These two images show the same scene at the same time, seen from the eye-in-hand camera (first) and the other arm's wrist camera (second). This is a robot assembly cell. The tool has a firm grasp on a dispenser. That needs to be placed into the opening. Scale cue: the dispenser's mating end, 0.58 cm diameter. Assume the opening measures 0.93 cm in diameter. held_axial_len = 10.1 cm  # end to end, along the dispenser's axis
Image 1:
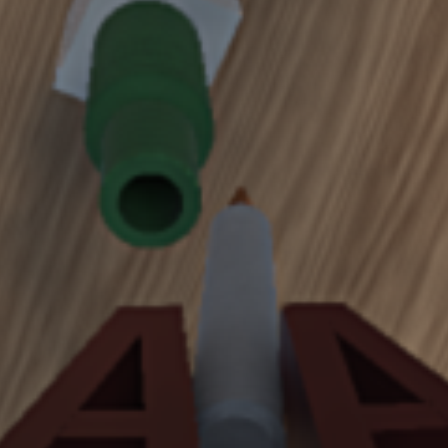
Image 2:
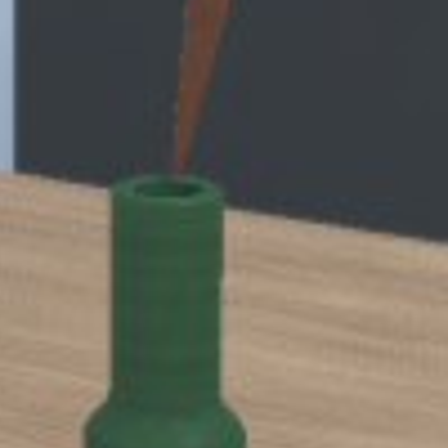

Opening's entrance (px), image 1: (150, 203)
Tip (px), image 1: (240, 190)
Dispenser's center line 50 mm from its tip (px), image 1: (239, 279)
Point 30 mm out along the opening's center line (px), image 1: (152, 286)
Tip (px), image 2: (176, 170)
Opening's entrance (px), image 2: (167, 188)
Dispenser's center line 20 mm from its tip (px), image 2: (206, 9)
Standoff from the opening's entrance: 5.6 mm
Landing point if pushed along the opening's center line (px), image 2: (175, 214)
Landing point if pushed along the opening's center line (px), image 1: (238, 176)
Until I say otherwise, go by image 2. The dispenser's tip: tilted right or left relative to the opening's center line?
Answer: Left
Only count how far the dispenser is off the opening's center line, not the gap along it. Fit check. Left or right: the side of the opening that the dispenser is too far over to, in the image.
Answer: Right
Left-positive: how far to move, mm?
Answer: 1.1 mm
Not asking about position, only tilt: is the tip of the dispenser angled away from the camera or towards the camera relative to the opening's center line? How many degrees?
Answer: Towards, 2.0°
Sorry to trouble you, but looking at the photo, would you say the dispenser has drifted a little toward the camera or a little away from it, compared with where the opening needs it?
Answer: toward
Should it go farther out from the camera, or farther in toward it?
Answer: Farther out from the camera, 12.9 mm.
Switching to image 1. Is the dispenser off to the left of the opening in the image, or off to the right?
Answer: It's off to the right.
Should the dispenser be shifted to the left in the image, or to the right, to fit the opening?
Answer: It should be shifted to the left.
